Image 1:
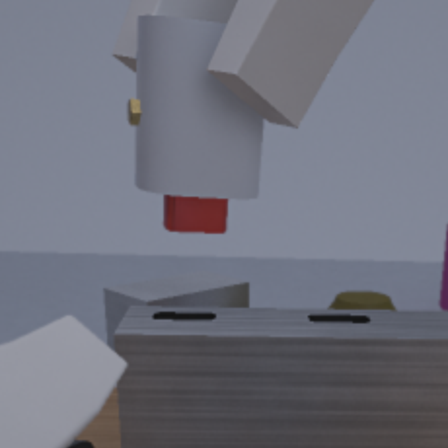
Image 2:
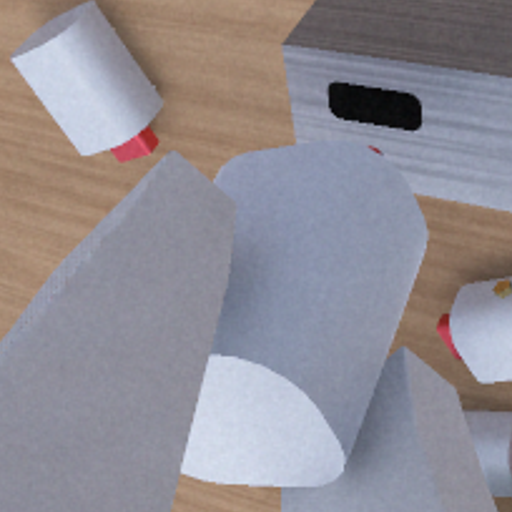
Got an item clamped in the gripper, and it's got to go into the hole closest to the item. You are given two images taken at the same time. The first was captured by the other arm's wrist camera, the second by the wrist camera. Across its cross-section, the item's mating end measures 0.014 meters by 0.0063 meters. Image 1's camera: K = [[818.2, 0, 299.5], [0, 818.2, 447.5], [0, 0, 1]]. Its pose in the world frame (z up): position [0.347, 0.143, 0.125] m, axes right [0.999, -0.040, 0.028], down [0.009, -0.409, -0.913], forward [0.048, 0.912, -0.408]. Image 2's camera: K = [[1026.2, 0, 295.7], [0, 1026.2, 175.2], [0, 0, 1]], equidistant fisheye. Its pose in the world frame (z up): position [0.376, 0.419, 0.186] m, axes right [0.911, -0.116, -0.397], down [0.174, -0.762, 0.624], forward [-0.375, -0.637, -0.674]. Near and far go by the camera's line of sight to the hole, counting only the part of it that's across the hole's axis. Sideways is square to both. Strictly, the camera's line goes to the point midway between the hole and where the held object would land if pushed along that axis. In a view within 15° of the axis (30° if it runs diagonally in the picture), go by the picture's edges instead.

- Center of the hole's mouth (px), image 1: x=184, y=316
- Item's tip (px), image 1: x=194, y=230
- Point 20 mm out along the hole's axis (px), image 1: x=181, y=228
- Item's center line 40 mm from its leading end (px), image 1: x=203, y=35
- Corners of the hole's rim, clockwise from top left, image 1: x=154, y=311, x=216, y=312, x=214, y=320, x=151, y=319
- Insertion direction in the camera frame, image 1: [-0.03, 0.91, 0.41]
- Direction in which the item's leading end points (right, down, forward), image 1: [-0.10, 0.91, 0.40]
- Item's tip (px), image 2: x=340, y=169
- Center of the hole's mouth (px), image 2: x=374, y=106
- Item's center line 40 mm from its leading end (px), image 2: x=224, y=409
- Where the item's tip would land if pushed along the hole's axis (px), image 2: x=389, y=87
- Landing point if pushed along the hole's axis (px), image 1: x=196, y=312
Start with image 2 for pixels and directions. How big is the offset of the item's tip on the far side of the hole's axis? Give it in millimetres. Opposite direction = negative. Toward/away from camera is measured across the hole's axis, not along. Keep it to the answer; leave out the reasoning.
-4.6
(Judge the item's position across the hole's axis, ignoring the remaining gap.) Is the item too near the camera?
Yes
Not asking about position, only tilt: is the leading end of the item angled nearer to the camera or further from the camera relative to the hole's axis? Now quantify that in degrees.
Further, 2°
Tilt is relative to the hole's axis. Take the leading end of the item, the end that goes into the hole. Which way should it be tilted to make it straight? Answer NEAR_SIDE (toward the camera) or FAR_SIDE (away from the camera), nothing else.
NEAR_SIDE
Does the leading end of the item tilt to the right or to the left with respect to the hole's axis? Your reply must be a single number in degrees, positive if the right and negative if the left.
-3
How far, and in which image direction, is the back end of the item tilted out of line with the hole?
3° to the right
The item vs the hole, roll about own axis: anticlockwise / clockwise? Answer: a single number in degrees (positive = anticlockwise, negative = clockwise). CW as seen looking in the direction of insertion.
+19
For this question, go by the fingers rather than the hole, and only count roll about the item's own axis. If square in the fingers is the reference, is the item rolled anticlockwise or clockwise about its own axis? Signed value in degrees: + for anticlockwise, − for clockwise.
-23
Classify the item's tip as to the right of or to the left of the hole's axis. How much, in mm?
Right, 0.5 mm
